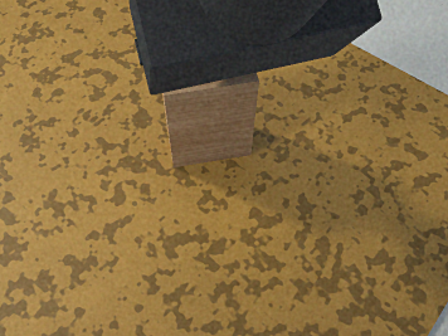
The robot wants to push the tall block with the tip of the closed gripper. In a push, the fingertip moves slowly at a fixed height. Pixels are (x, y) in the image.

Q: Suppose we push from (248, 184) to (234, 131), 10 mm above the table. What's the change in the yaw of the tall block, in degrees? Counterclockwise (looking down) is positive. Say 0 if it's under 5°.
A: 29
